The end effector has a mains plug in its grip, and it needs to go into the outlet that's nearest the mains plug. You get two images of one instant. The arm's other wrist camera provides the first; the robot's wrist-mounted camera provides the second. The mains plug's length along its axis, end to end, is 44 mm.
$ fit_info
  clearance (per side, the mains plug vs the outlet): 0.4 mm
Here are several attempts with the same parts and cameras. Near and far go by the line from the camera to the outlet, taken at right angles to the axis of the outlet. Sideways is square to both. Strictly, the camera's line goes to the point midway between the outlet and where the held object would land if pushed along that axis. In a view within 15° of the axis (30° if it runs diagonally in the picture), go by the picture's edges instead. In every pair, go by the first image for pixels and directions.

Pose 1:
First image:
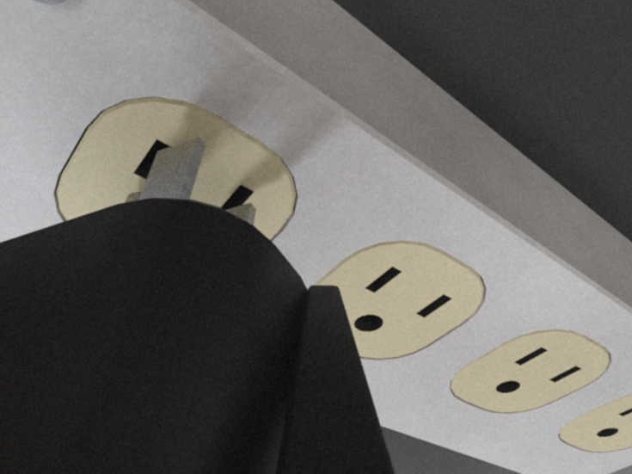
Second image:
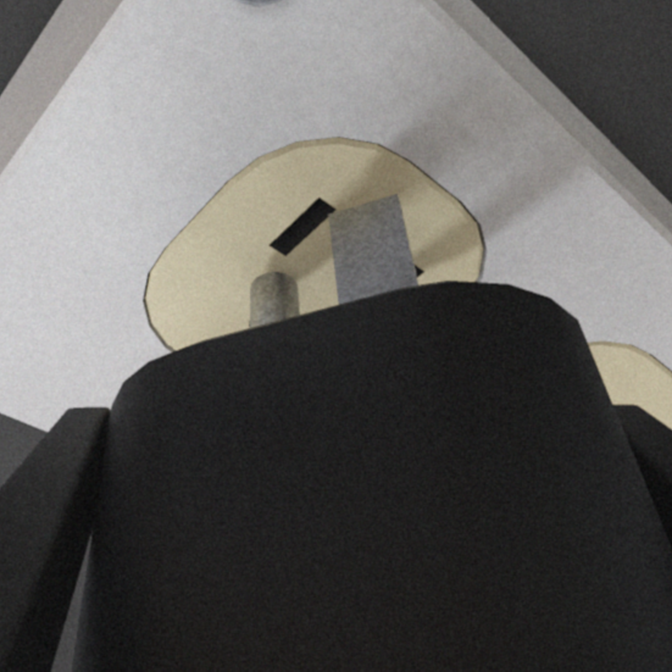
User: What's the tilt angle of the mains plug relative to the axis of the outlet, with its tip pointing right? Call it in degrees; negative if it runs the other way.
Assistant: 2

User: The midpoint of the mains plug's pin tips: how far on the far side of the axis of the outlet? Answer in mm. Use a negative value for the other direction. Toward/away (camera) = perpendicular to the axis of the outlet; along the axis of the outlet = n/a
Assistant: -4.1

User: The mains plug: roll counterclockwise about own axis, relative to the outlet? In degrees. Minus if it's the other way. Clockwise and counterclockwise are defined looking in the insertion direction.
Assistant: -28

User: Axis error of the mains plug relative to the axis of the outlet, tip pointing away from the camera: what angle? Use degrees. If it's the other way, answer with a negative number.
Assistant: -6

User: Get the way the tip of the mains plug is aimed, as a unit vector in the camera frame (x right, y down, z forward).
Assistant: [0.01, -0.74, 0.68]

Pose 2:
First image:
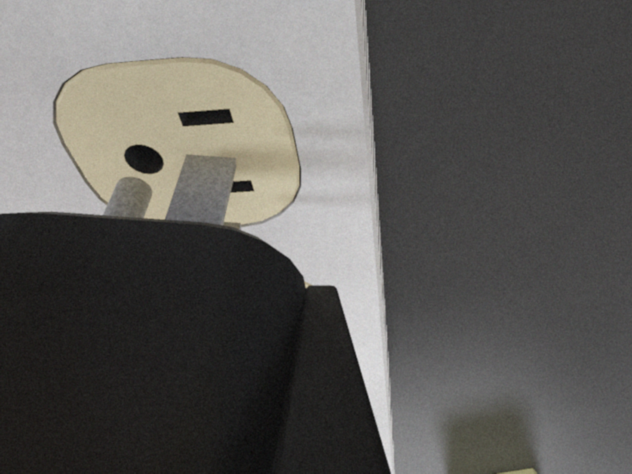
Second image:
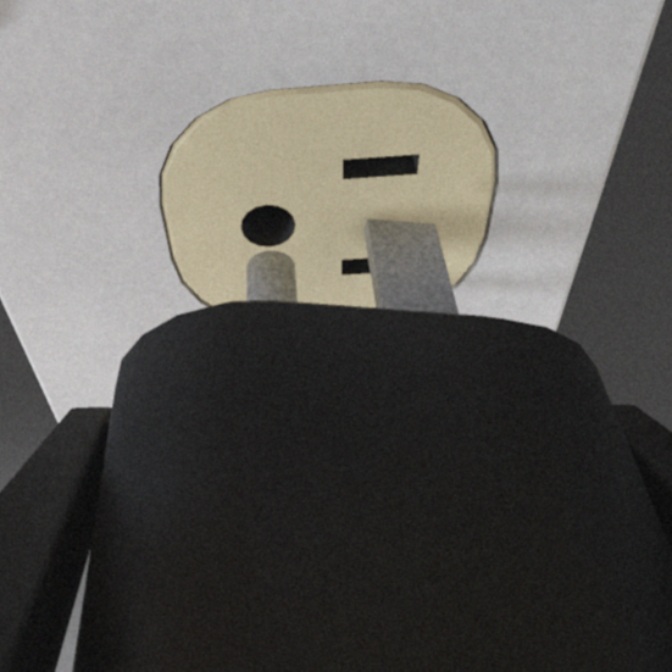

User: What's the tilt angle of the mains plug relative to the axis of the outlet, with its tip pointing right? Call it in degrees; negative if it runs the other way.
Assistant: -1

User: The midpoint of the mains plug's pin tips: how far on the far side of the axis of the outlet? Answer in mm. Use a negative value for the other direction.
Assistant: 1.4

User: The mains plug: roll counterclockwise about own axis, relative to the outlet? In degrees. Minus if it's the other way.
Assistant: -11

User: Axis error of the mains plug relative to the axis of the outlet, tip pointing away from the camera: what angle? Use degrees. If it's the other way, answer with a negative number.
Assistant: -1

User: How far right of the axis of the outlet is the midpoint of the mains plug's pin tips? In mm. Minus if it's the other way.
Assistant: 0.9

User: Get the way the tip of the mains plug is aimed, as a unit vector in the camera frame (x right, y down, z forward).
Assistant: [0.01, -0.74, 0.68]

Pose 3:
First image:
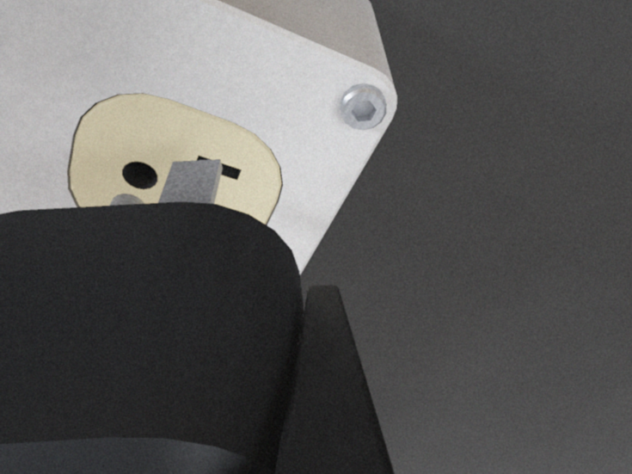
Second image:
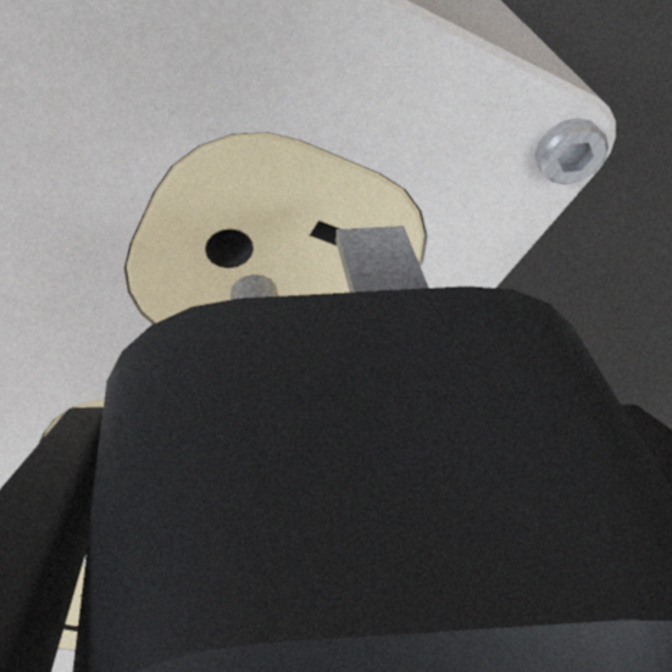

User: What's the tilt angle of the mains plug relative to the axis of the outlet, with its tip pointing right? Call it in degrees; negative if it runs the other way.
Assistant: 0

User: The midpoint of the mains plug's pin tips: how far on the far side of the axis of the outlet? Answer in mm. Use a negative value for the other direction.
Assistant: -6.0

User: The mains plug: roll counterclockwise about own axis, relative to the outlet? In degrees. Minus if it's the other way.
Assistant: 27

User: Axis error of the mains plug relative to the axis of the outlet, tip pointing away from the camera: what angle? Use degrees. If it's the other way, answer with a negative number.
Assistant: 0

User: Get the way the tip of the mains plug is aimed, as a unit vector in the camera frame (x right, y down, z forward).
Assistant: [-0.05, -0.64, 0.77]

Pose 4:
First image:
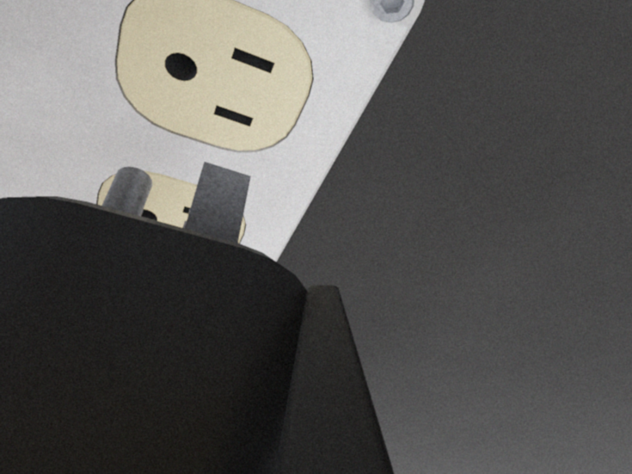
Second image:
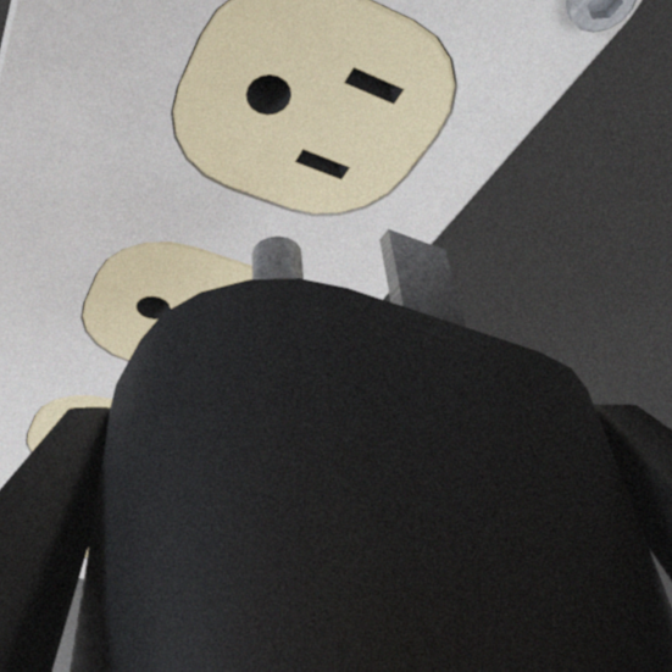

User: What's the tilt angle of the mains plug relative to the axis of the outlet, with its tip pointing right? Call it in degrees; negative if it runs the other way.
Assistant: 0

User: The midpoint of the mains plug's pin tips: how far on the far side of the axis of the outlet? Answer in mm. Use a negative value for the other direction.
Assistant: -0.4

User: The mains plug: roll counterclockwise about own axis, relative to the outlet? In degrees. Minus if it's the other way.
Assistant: 0

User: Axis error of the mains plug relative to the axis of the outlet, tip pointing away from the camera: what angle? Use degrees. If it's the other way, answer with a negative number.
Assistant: 0

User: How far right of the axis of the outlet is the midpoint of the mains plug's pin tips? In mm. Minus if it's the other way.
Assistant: 0.0

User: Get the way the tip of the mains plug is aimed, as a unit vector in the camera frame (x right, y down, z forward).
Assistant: [0.01, -0.74, 0.68]
